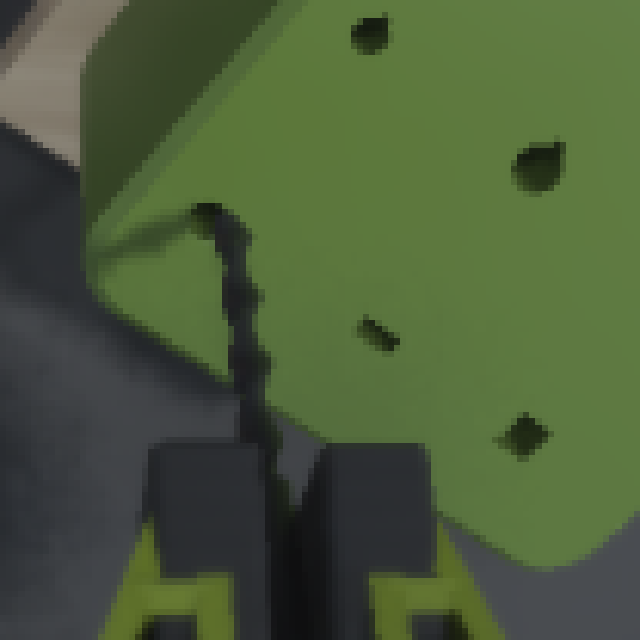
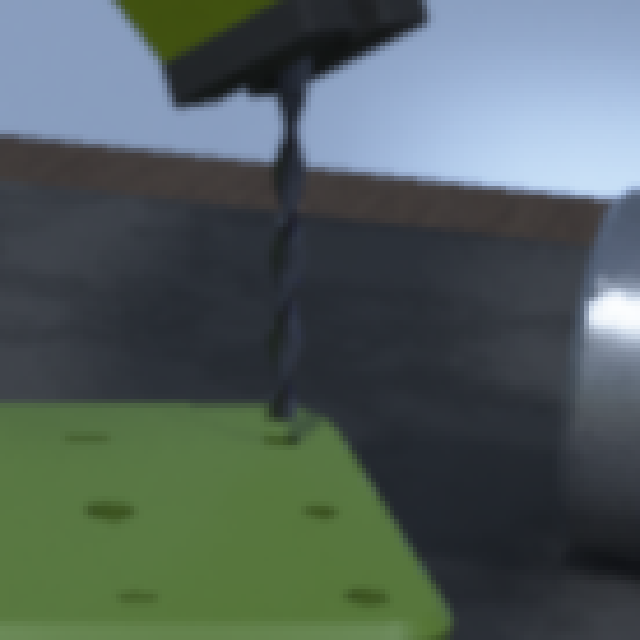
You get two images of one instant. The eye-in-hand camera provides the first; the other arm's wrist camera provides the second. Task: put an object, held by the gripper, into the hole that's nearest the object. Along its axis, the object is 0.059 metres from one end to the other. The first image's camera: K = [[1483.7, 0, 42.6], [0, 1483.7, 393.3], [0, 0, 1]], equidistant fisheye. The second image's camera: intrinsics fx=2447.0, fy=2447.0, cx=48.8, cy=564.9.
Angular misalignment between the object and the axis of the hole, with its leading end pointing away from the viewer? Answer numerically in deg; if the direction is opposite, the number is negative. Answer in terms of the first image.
-4
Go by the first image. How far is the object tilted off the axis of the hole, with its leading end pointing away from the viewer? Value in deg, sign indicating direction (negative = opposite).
-4
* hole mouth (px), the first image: [207, 222]
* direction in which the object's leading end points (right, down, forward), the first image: [0.03, -0.63, 0.77]
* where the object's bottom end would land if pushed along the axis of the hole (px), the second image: [279, 446]
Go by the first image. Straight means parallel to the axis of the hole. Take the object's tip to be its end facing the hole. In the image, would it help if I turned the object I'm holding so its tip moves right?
No
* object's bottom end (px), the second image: [281, 419]
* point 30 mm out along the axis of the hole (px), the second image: [302, 147]
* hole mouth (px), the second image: [281, 439]
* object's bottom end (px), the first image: [232, 223]
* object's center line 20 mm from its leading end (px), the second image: [287, 222]
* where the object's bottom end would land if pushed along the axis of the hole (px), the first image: [228, 206]
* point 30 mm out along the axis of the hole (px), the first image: [240, 432]
